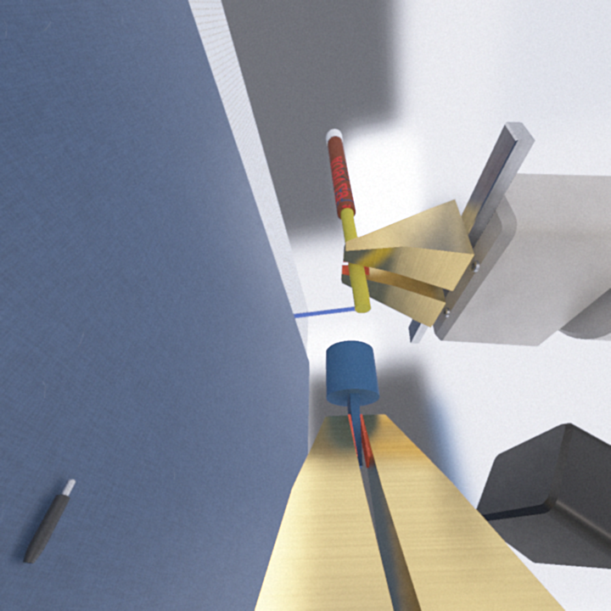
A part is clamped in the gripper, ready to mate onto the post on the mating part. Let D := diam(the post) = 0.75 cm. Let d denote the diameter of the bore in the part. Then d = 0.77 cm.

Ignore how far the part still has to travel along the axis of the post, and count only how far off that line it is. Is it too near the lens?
Yes

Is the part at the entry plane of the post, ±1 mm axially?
No
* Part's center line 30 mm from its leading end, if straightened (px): [359, 436]
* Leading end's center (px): [349, 351]
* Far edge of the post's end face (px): [363, 313]
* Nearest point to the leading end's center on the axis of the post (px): [372, 362]
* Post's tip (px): [363, 309]
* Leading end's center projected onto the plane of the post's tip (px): [342, 296]
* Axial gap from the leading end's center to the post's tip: 26.2 mm

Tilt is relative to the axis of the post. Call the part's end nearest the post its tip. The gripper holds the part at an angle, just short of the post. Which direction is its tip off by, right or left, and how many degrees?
Right, 2 degrees

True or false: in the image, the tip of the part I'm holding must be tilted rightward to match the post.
False
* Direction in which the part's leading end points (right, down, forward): [0.02, -0.81, 0.59]
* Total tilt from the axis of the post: 2°
